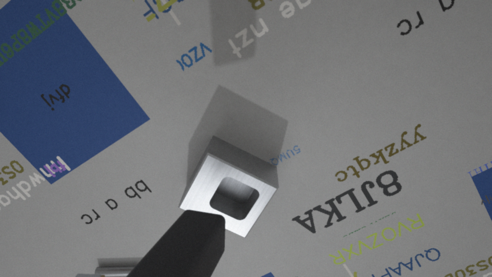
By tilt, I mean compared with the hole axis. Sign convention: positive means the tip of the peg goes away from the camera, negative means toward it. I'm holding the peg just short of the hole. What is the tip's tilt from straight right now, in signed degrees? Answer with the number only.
5

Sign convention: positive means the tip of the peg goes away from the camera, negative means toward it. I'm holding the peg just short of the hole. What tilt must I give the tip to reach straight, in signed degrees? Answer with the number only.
-5

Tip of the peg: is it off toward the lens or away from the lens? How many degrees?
Away from the lens, 5°

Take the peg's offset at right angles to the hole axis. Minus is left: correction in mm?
10.5 mm

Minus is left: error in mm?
-10.5 mm

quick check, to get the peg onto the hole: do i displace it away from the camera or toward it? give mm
away from the camera, 1.6 mm

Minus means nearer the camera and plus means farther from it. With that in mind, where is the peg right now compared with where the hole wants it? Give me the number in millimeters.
-1.6 mm

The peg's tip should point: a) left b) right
a

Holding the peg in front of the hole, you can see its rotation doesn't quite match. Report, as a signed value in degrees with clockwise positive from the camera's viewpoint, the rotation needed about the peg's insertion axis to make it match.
+26 degrees
